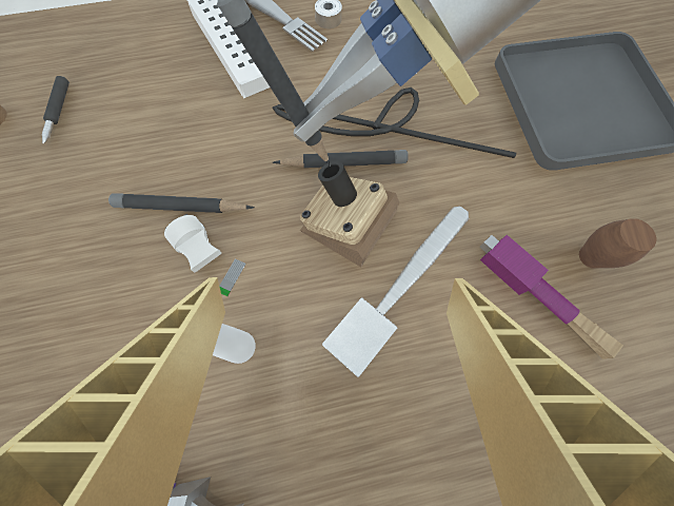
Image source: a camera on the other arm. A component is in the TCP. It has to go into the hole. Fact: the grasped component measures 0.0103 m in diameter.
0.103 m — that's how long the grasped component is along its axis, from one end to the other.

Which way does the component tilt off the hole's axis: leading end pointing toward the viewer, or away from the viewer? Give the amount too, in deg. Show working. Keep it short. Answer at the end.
Leading end at (330,165)
50 mm back along its center line: (291,102)
If it were straight, that would be at (291,95)
The difference has a component of 4.7 px toward the viewer
At about 0.88 px/mm, that's 4.7 / 0.88 = 5.3 mm
Its rear end leans asin(5.3 / 50) = 6° that way, so its leading end points away from the viewer
Answer: Away, 6°
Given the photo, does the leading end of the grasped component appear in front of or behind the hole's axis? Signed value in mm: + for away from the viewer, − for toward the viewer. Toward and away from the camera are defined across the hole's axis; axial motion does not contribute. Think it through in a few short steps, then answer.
Leading end at (330,165), hole at (330,170)
Gap along the axis ≈ 0.2 mm
Pushed straight in, it lands at (330,165)
Its miss has a component of 4.5 px away from the viewer
Scale that way ≈ 0.97 px/mm
Offset = 4.5 / 0.97 = 4.6 mm
Answer: +4.6
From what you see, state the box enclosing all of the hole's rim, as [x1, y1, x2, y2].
[322, 164, 338, 177]
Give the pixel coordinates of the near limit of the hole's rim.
(333,175)
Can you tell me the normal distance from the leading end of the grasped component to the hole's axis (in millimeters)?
4.9 mm
